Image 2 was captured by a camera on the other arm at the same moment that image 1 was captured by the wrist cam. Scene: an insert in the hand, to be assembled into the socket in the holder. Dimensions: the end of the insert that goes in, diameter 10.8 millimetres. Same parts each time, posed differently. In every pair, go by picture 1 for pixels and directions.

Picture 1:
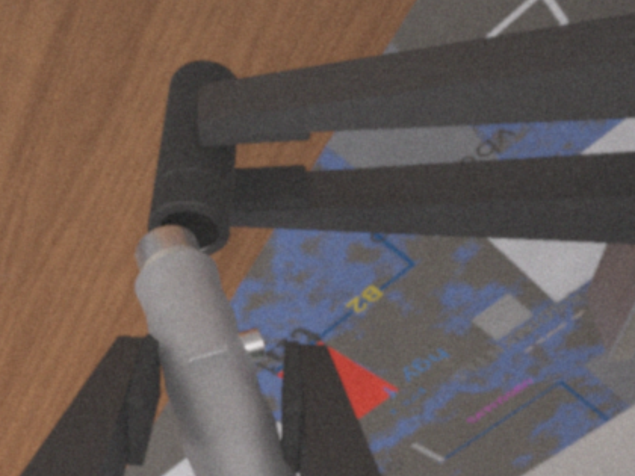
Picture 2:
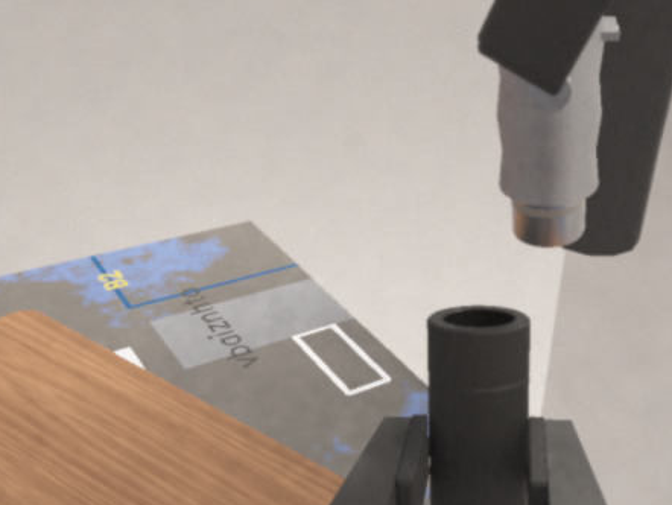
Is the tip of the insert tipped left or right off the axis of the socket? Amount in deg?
20° left
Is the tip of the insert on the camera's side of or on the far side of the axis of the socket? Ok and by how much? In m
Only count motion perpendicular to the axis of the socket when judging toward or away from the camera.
0.0096 m to the camera's side
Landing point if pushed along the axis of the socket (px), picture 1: (172, 193)

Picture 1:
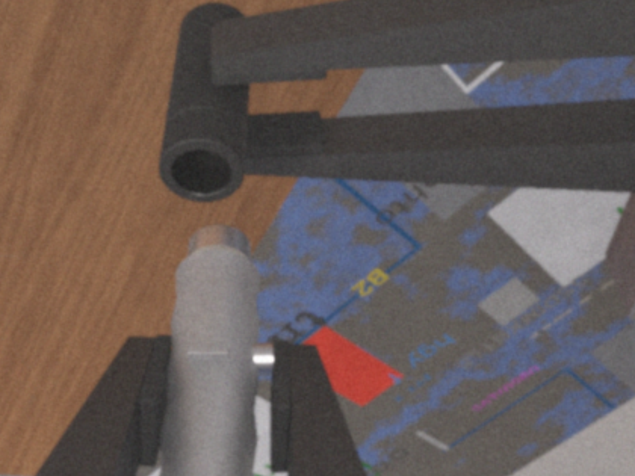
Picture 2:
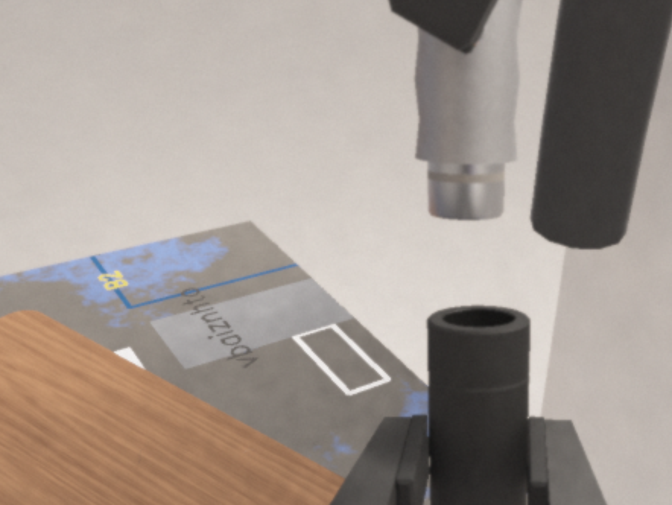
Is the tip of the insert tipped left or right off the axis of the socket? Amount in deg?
1° left
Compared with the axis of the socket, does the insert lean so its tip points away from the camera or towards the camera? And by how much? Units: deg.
1° away
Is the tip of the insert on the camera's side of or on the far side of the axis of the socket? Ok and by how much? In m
0.0011 m to the far side
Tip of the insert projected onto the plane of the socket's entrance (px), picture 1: (225, 180)

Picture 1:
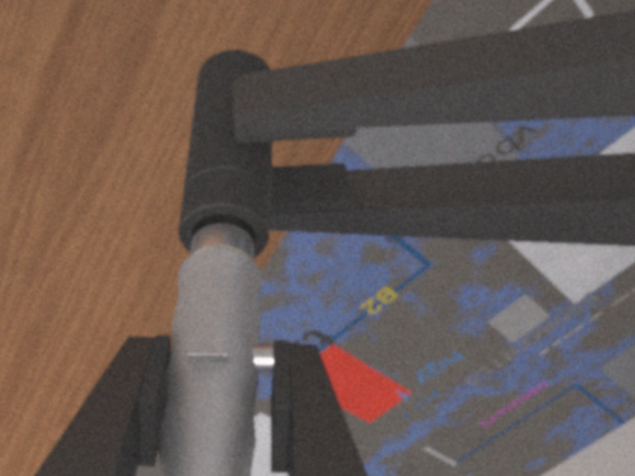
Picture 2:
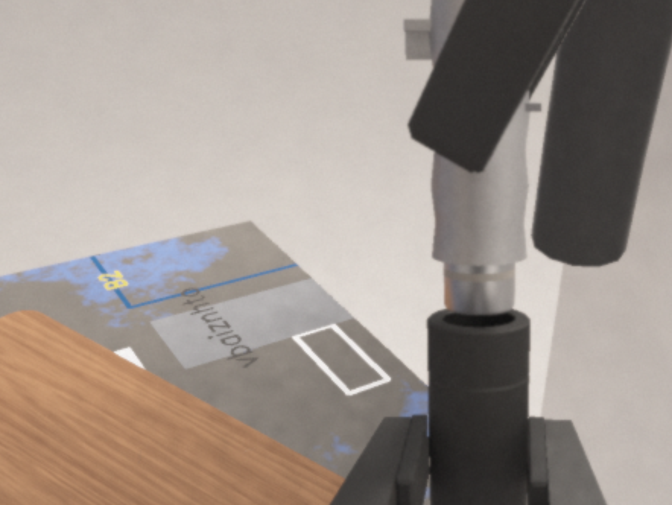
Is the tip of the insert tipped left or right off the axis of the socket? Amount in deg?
0°
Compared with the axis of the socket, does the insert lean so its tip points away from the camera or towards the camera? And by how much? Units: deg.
0°
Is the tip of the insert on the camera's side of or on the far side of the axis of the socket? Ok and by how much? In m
0.0001 m to the camera's side
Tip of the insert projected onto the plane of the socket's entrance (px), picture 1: (223, 236)

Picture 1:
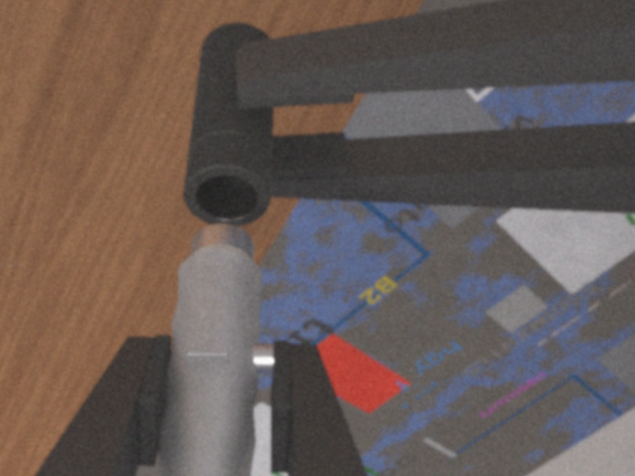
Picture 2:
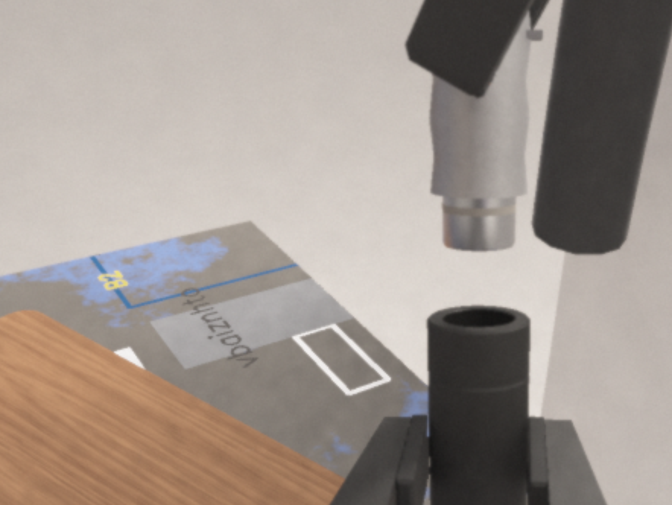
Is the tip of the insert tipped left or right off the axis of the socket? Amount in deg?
0°
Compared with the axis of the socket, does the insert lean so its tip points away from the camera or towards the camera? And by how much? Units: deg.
0°
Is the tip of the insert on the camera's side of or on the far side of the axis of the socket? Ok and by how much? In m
0.0000 m
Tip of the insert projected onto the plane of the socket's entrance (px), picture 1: (226, 198)

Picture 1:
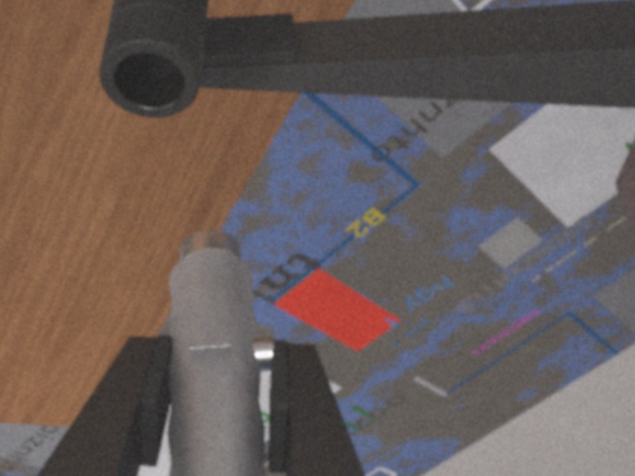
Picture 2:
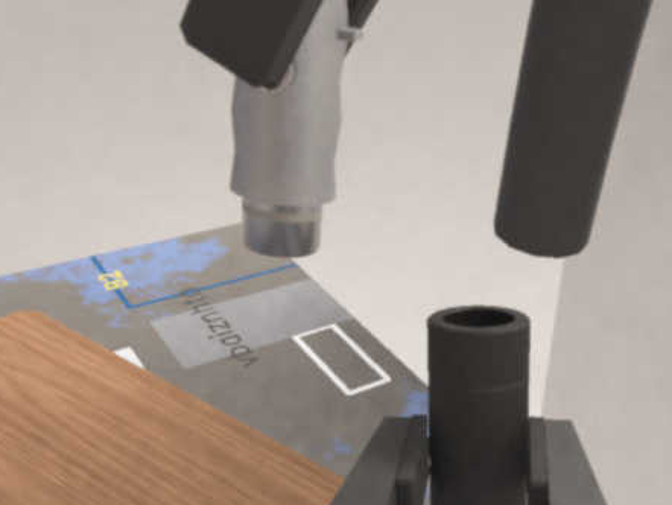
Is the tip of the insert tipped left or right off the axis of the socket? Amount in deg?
4° left
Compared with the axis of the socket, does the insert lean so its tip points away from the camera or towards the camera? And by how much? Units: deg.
9° away
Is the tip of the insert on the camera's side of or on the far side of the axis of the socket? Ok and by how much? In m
0.0252 m to the far side
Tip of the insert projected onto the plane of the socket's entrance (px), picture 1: (214, 198)
